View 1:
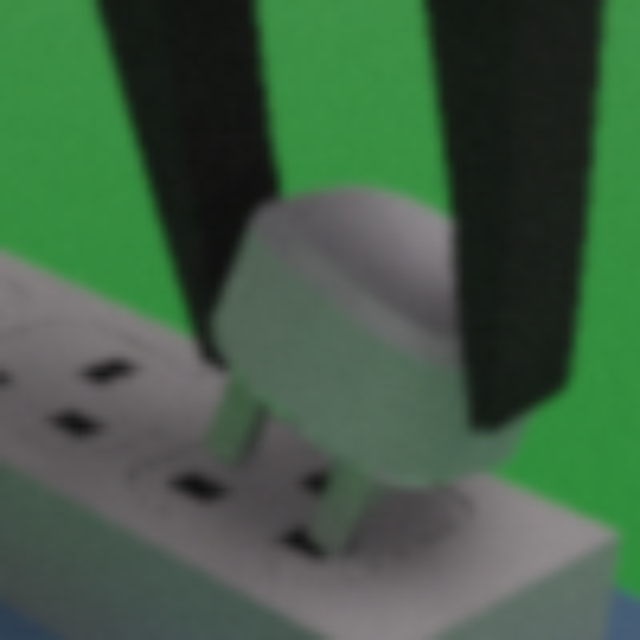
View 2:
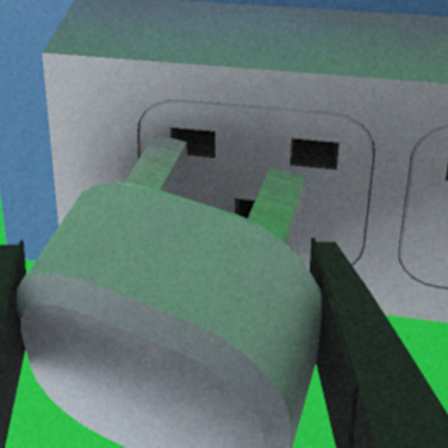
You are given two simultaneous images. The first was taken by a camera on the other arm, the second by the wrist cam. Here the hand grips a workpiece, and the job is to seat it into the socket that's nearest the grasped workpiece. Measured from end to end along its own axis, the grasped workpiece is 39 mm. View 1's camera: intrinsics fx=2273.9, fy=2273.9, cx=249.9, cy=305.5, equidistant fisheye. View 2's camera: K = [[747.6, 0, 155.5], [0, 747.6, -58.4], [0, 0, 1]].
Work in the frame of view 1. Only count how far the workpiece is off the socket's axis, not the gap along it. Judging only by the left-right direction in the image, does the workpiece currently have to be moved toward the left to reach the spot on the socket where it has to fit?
Yes
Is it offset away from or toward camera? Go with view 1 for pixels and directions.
Toward
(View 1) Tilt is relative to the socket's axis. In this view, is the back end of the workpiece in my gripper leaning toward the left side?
No
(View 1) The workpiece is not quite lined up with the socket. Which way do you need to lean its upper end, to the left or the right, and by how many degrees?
To the left, 16°
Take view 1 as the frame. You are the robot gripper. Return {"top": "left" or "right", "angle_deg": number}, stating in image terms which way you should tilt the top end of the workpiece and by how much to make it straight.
{"top": "left", "angle_deg": 16}
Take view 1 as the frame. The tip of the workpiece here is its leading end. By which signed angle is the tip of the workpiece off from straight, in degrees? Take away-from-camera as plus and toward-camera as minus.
+4°
